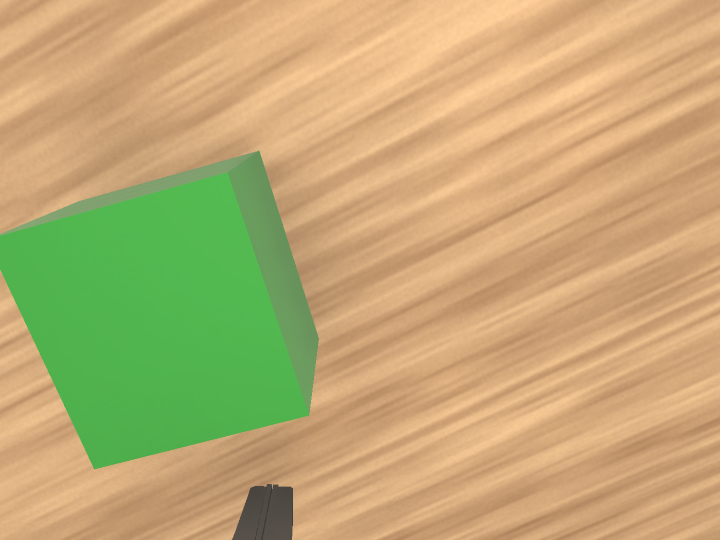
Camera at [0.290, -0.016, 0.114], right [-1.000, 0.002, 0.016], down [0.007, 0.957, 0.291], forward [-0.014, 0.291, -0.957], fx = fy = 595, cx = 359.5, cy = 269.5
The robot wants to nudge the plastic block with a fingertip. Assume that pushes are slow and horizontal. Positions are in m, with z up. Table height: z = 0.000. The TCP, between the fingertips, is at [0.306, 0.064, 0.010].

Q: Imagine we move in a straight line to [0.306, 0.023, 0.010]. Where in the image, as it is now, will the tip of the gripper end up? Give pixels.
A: [263, 309]

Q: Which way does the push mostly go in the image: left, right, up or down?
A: up

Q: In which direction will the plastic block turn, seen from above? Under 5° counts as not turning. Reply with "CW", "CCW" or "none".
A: CCW
